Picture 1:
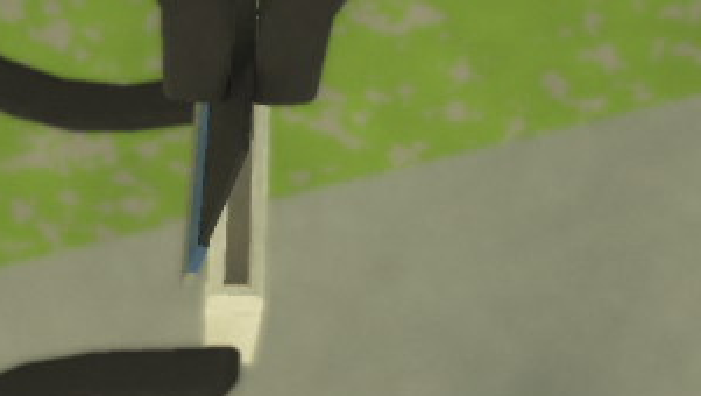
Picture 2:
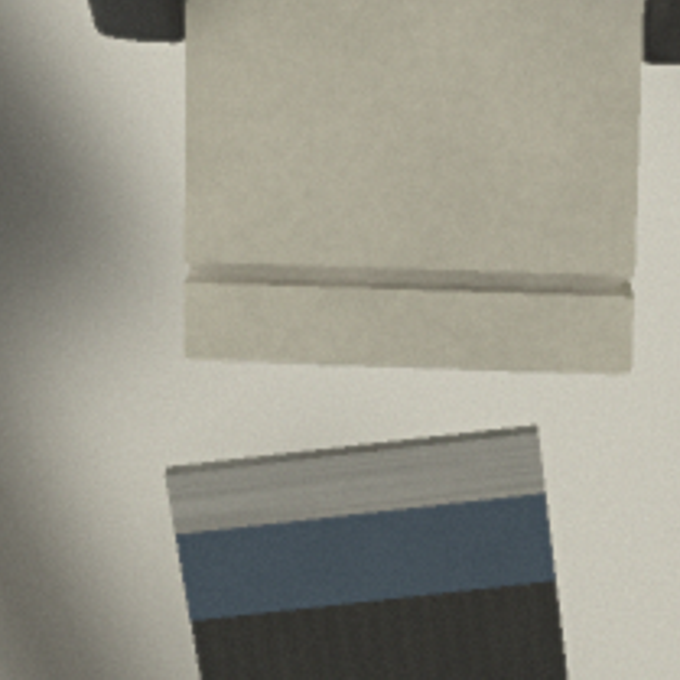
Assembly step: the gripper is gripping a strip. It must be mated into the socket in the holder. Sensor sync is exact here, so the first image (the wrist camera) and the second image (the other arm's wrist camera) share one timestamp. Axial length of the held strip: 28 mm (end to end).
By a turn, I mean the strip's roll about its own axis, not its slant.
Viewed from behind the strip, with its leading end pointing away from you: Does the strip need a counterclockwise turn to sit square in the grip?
yes

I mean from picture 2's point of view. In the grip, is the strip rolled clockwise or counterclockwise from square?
counterclockwise

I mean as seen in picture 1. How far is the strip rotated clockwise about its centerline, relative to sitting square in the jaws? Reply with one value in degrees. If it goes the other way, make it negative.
+2

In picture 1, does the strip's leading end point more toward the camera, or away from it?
away
